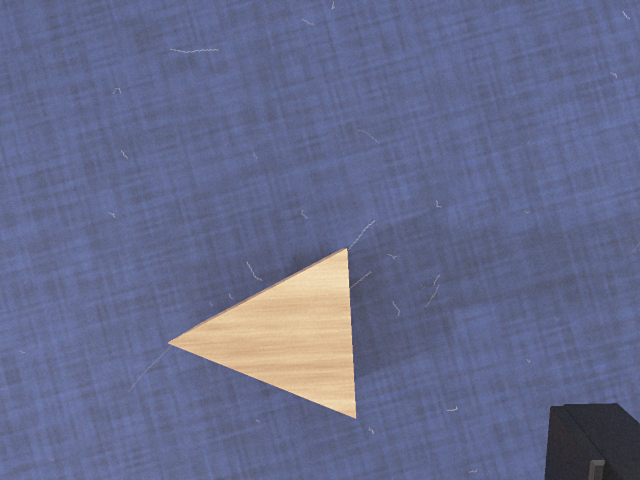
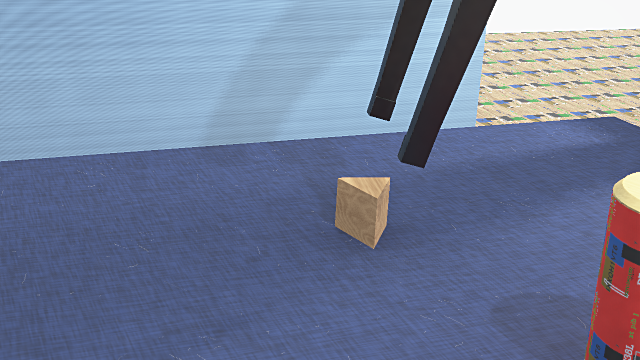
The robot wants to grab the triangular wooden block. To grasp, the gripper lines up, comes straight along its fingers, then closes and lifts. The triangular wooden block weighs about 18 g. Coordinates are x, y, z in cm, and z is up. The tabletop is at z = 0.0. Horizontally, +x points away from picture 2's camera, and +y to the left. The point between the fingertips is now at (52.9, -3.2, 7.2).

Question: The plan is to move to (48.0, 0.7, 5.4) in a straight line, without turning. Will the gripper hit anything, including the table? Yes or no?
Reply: No
